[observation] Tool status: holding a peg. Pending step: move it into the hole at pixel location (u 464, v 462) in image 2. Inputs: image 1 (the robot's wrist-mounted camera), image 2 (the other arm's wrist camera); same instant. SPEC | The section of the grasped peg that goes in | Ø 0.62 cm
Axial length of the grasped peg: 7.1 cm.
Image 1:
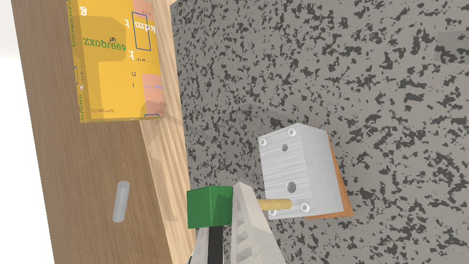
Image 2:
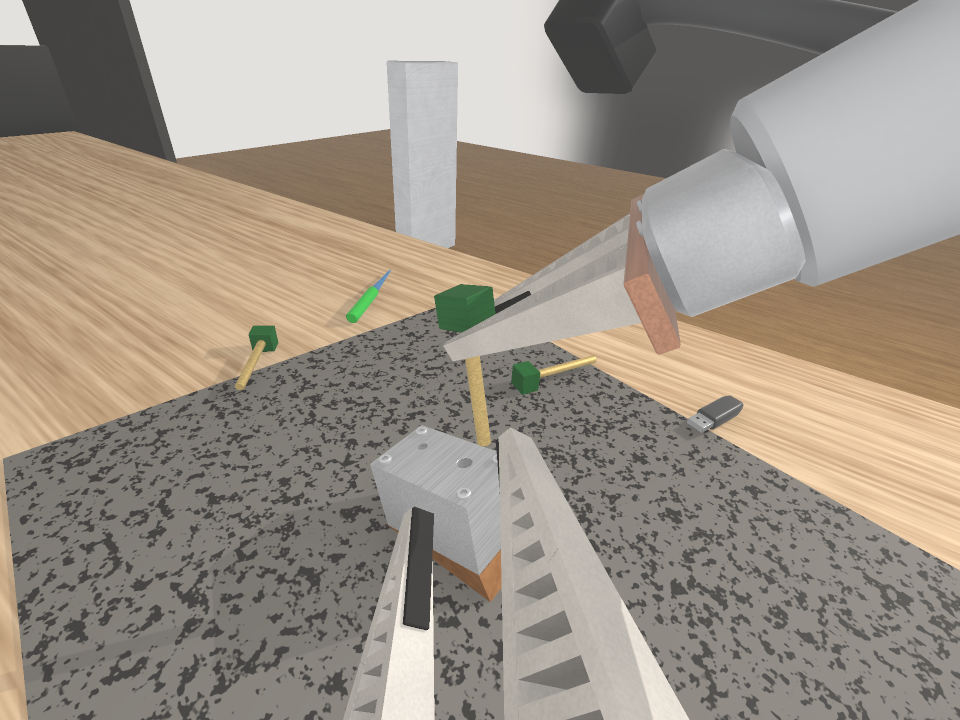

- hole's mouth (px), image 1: (291, 187)
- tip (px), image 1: (288, 203)
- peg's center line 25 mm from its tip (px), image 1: (263, 204)
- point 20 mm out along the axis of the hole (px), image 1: (272, 187)
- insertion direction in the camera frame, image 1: [0.71, 0.14, 0.69]
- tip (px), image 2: (484, 442)
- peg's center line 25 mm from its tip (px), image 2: (477, 394)
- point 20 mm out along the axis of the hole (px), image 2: (458, 427)
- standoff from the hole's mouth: 12.4 mm
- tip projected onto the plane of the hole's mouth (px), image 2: (487, 464)
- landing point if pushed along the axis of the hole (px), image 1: (299, 202)
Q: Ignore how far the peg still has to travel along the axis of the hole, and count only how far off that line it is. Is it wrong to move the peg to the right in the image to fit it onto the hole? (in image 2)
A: Yes
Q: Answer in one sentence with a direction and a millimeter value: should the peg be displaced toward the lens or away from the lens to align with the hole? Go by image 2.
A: It should be displaced 4.5 mm away from the lens.
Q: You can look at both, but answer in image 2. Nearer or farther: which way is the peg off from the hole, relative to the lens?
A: Nearer
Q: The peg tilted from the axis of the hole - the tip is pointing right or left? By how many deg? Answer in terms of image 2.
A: 1.1° left
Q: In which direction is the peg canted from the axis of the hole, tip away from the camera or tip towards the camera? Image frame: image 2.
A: towards
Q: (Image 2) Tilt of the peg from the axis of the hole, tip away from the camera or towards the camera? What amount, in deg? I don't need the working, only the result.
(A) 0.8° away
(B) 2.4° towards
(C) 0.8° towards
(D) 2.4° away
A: B
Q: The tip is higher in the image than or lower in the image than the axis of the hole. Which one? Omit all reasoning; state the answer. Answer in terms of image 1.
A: lower
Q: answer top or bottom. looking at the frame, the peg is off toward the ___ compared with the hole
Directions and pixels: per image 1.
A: bottom
